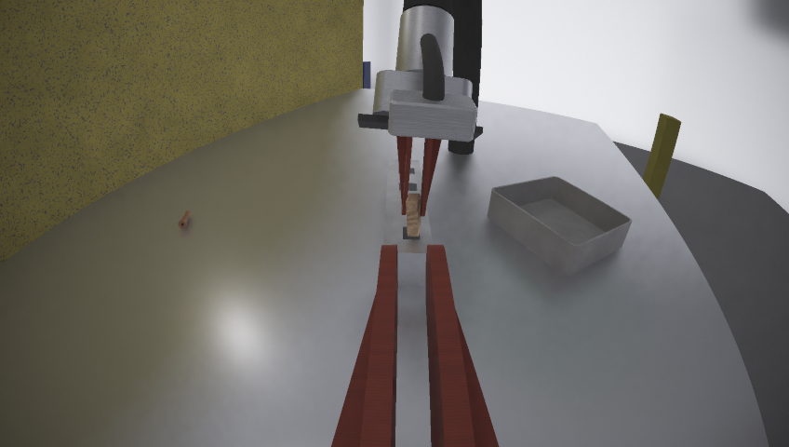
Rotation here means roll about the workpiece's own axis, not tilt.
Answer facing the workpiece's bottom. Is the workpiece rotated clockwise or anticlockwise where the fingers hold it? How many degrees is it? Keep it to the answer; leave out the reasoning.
anticlockwise, 12 degrees
